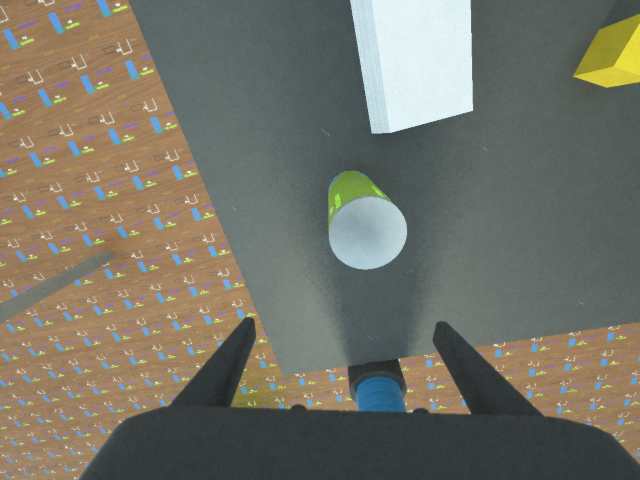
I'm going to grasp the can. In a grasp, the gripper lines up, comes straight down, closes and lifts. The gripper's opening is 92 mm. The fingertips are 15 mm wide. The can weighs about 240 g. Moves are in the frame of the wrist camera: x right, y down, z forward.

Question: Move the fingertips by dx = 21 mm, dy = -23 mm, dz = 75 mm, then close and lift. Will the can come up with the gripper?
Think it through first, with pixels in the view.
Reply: Open fingertips: (304, 267) and (418, 269)
Their height above the table: 114 mm
Way in: clear.
Between the pads: nothing. They close 3 mm to the side of it.
Answer: No
